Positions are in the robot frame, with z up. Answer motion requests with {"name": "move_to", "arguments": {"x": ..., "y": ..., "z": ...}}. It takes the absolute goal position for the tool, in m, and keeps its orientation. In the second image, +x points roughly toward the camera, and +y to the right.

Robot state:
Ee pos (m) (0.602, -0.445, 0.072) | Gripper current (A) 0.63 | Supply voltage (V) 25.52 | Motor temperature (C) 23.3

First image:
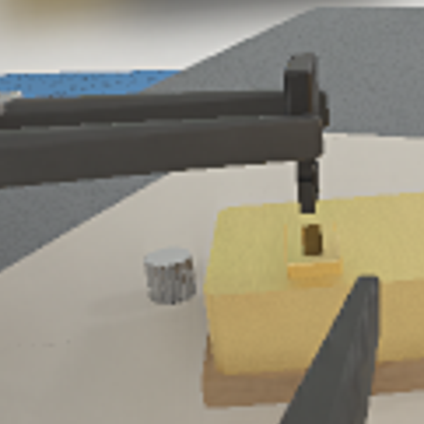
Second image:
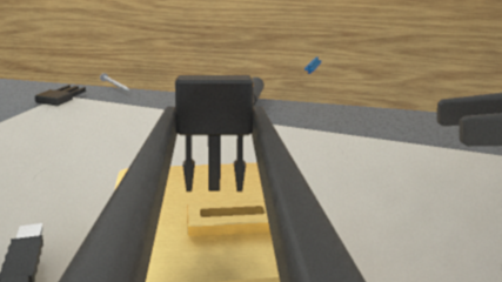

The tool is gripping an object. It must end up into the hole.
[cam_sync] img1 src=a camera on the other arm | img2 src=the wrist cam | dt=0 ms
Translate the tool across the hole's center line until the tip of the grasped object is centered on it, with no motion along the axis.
{"name": "move_to", "arguments": {"x": 0.602, "y": -0.438, "z": 0.072}}

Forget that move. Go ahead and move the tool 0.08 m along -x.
{"name": "move_to", "arguments": {"x": 0.522, "y": -0.445, "z": 0.072}}
